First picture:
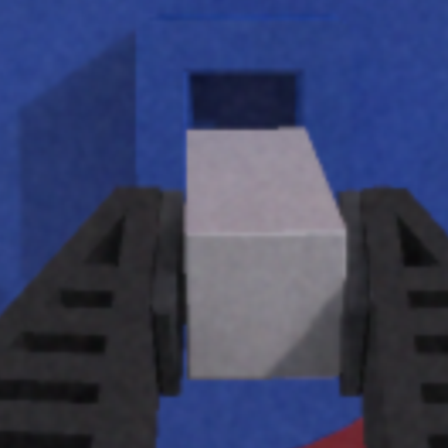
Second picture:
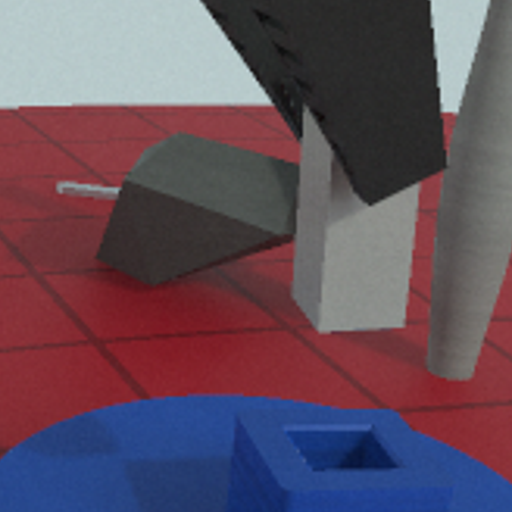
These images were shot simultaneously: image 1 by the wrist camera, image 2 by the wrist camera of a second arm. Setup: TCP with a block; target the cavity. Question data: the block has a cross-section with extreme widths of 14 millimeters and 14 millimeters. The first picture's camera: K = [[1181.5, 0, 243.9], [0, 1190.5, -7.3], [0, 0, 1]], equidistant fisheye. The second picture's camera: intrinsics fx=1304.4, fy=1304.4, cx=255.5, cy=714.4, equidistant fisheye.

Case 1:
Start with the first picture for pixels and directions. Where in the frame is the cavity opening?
(243,128)
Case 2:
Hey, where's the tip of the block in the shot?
(246,185)
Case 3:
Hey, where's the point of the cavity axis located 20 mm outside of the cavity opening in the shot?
(240,152)
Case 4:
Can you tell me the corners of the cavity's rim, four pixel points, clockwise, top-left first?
(188,73), (298,74), (297,183), (188,182)
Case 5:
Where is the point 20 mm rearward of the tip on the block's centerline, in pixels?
(254,238)
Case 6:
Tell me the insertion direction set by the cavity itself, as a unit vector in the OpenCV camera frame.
[0.01, -0.03, 1.00]
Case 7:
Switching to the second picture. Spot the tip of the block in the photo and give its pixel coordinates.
(346,312)
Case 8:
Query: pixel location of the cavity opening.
(343,446)
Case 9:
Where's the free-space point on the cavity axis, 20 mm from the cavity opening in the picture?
(360,336)
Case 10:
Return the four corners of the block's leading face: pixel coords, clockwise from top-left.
(291,297), (373,292), (403,328), (318,334)
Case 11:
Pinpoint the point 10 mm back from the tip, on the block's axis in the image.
(351,254)
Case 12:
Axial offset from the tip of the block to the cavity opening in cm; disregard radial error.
2.44 cm
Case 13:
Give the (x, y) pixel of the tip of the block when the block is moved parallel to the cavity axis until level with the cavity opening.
(326,448)
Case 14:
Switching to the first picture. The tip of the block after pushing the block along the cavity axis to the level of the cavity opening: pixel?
(248,151)
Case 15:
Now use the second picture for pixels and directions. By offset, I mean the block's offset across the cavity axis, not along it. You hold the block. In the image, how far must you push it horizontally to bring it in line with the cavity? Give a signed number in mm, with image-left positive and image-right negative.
-2.7 mm
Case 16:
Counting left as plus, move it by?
-2.7 mm
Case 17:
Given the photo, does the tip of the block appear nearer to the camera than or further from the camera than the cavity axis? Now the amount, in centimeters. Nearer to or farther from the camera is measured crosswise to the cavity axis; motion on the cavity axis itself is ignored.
0.19 cm nearer
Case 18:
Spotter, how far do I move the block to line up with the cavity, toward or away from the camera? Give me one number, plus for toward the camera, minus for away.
-1.9 mm
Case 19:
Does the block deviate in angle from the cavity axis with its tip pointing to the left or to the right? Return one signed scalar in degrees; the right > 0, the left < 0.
+3
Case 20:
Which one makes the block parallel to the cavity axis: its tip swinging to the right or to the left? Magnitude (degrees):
3 degrees left
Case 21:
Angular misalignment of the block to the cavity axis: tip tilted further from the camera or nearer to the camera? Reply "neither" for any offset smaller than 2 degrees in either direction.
Further
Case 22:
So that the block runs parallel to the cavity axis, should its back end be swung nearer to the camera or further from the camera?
Further
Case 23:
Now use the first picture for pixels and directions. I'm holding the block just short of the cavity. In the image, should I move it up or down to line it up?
up
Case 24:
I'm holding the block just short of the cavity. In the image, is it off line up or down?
down
